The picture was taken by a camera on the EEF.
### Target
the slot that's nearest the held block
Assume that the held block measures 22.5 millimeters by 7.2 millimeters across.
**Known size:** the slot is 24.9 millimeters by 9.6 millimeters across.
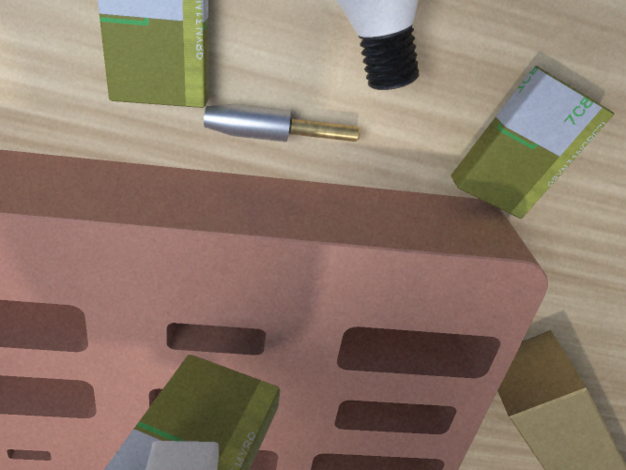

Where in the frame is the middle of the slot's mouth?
[216, 339]

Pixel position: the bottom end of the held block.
[233, 379]

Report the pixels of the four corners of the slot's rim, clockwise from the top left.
[166, 322], [266, 329], [263, 355], [166, 349]

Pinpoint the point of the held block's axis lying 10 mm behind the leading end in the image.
[210, 417]

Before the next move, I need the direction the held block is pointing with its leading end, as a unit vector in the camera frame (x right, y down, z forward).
[0.33, -0.42, 0.85]

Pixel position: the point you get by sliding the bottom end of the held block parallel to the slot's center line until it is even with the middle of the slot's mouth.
[239, 325]

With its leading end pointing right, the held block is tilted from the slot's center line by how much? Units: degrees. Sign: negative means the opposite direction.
+21

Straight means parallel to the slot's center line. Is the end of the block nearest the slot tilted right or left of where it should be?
right

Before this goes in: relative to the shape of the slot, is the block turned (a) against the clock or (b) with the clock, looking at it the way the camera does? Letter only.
a

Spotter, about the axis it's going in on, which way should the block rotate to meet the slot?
Clockwise

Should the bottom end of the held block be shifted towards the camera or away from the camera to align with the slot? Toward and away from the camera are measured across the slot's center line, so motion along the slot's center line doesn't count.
away

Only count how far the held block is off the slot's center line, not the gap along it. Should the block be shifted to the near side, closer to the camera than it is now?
No

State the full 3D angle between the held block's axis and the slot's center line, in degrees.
21
